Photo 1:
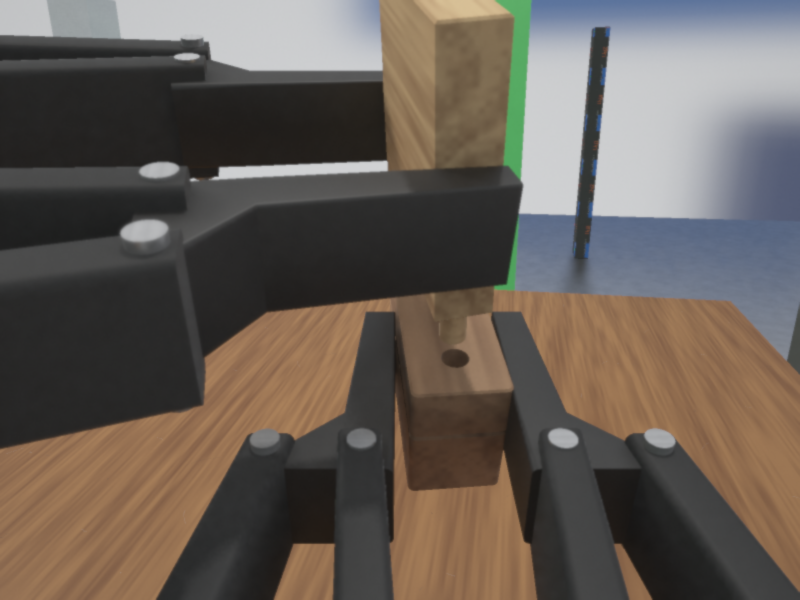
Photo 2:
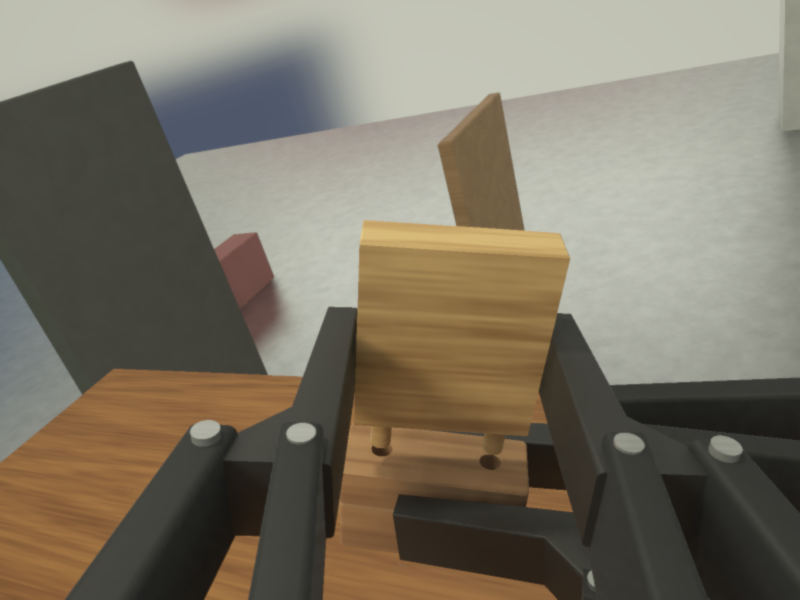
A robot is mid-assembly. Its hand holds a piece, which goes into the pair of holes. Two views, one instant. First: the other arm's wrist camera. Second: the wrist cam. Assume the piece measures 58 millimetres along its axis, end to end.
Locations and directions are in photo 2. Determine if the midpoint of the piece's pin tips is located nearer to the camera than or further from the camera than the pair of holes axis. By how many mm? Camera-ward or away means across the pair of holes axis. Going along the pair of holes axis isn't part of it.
2.3 mm nearer
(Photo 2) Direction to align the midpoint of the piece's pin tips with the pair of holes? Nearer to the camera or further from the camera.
further
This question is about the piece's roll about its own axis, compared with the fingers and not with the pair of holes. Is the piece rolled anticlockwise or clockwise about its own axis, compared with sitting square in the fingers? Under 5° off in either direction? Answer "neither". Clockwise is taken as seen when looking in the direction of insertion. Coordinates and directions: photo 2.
neither
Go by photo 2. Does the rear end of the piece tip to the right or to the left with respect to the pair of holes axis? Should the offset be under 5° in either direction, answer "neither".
neither
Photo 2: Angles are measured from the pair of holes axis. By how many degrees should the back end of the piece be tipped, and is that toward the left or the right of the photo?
2°, toward the left.
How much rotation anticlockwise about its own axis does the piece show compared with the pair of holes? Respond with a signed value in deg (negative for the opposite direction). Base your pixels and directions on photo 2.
6
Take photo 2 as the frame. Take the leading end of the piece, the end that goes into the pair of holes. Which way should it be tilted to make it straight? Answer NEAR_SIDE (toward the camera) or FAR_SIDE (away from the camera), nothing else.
NEAR_SIDE
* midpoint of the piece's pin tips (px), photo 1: [434, 293]
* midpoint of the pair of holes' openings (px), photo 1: [444, 314]
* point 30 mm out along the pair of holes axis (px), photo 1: [453, 183]
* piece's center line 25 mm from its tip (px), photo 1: [434, 183]
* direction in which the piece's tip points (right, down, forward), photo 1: [0.03, 0.78, 0.62]
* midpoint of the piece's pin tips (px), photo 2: [436, 445]
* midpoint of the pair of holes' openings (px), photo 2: [435, 455]
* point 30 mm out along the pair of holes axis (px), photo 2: [443, 359]
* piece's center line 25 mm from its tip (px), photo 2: [446, 367]
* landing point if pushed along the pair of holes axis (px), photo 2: [434, 461]
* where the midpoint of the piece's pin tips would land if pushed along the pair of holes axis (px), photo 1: [433, 314]
